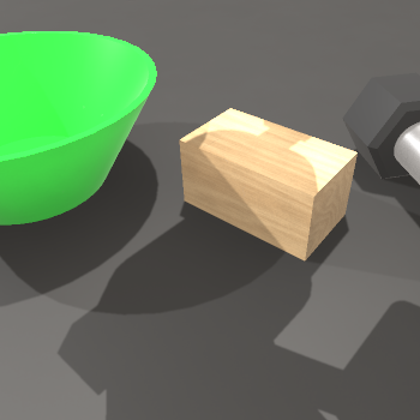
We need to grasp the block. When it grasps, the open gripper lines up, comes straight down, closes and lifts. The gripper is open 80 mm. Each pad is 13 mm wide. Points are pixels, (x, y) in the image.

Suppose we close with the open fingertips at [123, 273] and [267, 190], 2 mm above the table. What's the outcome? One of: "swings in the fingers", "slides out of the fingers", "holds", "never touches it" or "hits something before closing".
hits something before closing
